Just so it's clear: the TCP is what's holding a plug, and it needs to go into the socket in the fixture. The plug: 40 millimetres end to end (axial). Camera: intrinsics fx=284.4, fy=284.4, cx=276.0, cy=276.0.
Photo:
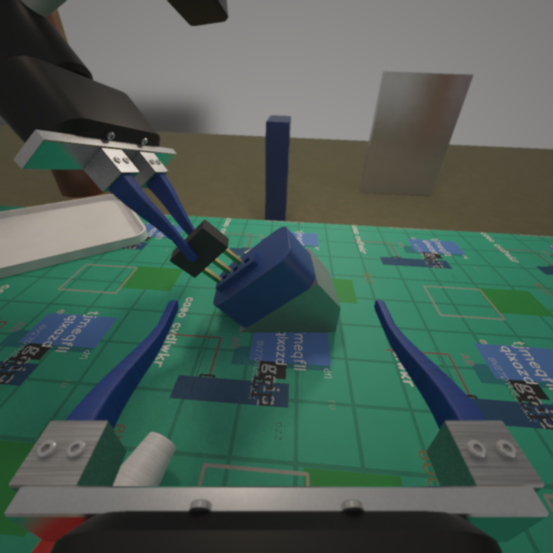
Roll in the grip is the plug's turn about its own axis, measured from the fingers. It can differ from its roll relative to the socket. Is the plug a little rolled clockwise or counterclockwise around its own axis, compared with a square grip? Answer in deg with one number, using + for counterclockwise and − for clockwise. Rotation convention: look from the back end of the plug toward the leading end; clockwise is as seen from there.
-1
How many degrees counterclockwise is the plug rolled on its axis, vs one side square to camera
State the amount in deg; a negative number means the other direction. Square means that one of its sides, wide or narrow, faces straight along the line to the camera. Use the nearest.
-30
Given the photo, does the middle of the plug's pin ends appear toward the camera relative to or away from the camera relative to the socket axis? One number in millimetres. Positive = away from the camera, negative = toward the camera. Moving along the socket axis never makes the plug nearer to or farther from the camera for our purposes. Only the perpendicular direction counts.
-1.8
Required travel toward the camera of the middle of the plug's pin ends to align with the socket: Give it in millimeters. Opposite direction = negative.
-1.8
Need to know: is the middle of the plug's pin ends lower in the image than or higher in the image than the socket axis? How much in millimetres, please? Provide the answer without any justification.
lower, 4.1 mm
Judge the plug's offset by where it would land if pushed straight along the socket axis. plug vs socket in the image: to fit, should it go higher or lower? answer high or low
high
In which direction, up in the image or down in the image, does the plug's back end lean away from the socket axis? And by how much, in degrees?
down, 5 deg
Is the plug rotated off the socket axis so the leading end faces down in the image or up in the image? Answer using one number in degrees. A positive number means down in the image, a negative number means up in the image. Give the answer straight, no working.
-5
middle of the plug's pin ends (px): (229, 271)
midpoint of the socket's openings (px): (234, 269)
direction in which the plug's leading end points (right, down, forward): [0.68, 0.55, 0.49]
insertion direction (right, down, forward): [0.63, 0.62, 0.47]
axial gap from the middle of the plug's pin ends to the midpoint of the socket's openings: 2.3 mm
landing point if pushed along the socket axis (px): (231, 273)
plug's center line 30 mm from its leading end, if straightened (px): (200, 245)
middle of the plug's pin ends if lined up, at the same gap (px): (232, 267)
